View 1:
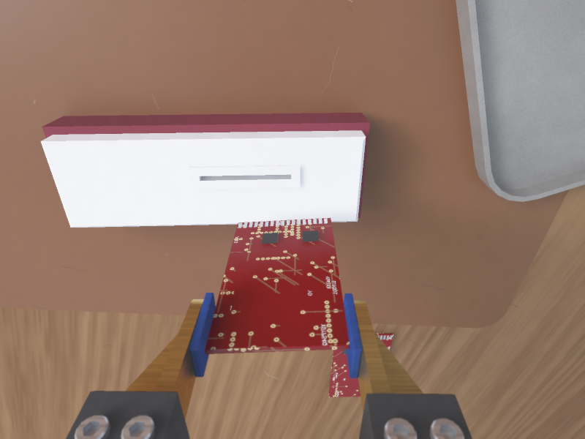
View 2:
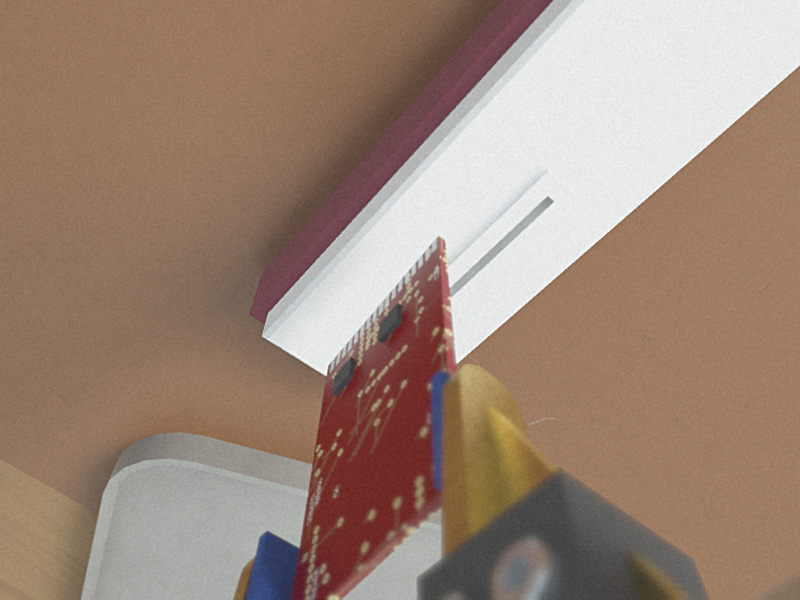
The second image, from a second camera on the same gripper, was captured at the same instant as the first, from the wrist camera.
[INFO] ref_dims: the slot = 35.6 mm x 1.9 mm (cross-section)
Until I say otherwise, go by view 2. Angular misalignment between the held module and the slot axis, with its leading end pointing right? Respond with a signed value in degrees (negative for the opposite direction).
-1

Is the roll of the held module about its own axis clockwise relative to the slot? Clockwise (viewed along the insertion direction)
no

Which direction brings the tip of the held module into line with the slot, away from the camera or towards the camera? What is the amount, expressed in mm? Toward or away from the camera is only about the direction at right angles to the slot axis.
towards, 1.6 mm

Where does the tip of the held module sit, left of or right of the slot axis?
left

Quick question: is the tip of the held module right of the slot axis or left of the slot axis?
left

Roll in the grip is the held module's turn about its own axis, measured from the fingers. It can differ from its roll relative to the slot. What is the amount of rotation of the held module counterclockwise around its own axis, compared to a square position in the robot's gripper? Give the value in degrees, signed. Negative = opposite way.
4

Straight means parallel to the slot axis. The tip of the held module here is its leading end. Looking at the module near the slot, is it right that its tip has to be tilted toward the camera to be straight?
Yes
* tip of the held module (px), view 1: [284, 221]
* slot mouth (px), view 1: [245, 177]
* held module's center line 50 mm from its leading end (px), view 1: [278, 321]
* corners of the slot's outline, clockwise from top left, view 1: [199, 176], [291, 174], [291, 179], [199, 180]
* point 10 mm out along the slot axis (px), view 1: [243, 188]
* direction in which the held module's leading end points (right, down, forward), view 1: [0.01, -0.52, 0.85]
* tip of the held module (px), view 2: [383, 305]
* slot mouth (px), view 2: [485, 260]
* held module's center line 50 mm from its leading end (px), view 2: [372, 509]
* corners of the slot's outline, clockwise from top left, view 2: [422, 313], [547, 195], [554, 201], [429, 318]
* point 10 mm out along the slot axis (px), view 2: [489, 289]
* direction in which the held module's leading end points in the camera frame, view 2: [0.01, -0.52, 0.85]
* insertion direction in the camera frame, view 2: [0.02, -0.57, 0.82]
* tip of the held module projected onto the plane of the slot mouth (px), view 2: [385, 271]
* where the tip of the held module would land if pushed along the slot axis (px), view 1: [283, 207]

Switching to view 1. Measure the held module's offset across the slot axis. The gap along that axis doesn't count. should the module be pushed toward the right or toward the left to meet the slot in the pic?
toward the left

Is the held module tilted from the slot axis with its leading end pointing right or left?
right

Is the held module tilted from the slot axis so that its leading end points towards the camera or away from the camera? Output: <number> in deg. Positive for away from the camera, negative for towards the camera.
-2
